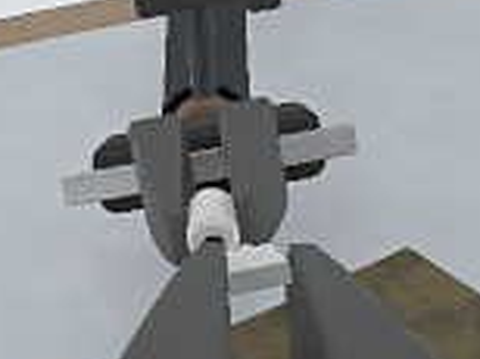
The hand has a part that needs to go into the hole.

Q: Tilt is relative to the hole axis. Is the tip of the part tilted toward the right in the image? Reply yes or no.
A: no
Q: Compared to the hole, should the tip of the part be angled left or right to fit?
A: Right.
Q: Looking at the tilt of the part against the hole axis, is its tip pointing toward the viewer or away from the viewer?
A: away
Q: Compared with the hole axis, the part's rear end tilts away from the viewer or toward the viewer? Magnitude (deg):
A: 10° toward
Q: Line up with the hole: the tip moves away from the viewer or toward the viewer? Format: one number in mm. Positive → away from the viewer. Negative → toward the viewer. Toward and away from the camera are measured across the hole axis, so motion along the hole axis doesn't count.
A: -2.0
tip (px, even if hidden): [245, 254]
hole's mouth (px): [213, 246]
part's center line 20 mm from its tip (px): [252, 265]
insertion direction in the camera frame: [-0.01, -0.17, 0.99]
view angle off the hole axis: 16°
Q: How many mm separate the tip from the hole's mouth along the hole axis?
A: Unclear from this far: roughly 0 to 18 mm. A closer look would settle it.
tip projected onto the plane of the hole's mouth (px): [245, 250]
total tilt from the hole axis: 10°
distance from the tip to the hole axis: 8.2 mm
